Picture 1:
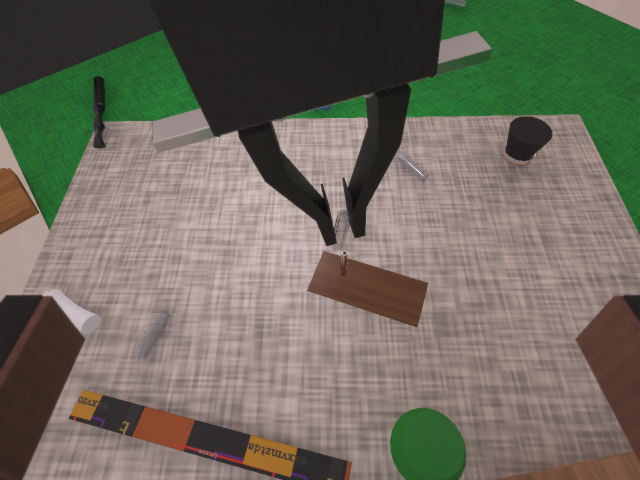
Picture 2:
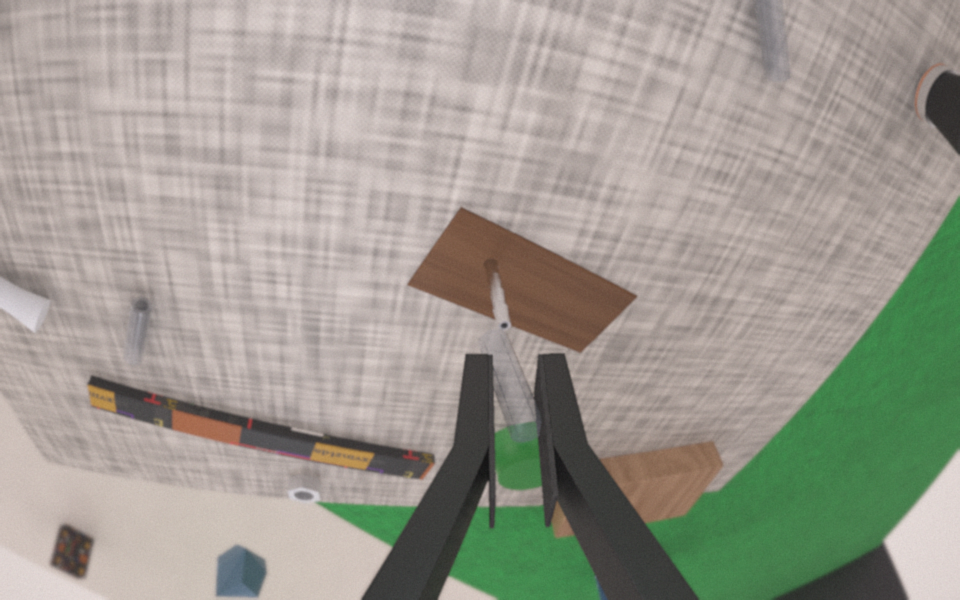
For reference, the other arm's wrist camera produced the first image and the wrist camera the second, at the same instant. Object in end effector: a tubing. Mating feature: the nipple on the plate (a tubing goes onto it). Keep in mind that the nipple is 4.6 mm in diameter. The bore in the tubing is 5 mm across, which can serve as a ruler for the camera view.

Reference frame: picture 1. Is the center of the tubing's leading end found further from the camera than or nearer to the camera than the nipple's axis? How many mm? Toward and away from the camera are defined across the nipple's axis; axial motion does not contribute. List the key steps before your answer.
Picture 1: leading end at (337, 244), nipple at (344, 253)
Picture 2: leading end at (492, 339), nipple at (504, 325)
Let g be the gap along the axis, d the offset away from picture 1's camera, and s the offset to the right in picture 1
s ≈ -5.0 mm
In picture 1 it looks 4.8 mm out along the axis: 0.5 g + 0.86 d + 0.02 s = 4.8
In picture 2 it looks 3.0 mm out along the axis: 0.72 g - 0.62 d + 0.32 s = 3.0
Solving: g = 7.5 mm, d = 1.3 mm
So: 1.3 mm further

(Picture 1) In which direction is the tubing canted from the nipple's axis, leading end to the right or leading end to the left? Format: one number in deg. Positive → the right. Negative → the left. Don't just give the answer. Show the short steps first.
Leading end at (337, 244)
30 mm back along its center line: (344, 215)
If it were straight, that would be at (338, 217)
The difference has a component of 6.4 px to the right
At about 1.78 px/mm, that's 6.4 / 1.78 = 3.6 mm
Its rear end leans asin(3.6 / 30) = 7° that way, so its leading end points to the left
So: -7

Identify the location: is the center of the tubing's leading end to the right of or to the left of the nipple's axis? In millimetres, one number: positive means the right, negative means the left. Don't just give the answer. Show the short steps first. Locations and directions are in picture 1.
Leading end at (337, 244), nipple at (344, 253)
Gap along the axis ≈ 7.5 mm
Pushed straight on, it lands at (336, 250)
Its miss has a component of 7.8 px to the left
Scale that way ≈ 1.56 px/mm
Offset = 7.8 / 1.56 = 5.0 mm
So: -5.0

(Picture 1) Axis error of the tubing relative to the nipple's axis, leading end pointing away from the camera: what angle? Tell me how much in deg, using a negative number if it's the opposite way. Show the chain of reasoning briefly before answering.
If it were straight, the tubing would be seen about 31° from end-on
It's seen about 35° from end-on
Its rear end leans 35 - 31 = 4° further from the camera, so its leading end points nearer to the camera
So: -4
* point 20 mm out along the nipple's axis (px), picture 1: (345, 236)
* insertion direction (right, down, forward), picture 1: [0.03, 0.53, 0.85]
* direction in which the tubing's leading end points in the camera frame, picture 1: [-0.09, 0.57, 0.82]
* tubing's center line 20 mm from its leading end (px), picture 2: (515, 397)
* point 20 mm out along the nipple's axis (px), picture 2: (516, 380)
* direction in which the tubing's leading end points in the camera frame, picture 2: [-0.25, -0.64, 0.73]
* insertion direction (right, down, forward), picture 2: [-0.12, -0.67, 0.74]
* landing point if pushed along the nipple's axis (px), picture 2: (489, 320)

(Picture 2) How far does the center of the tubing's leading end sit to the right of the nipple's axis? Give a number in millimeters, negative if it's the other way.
-3.9
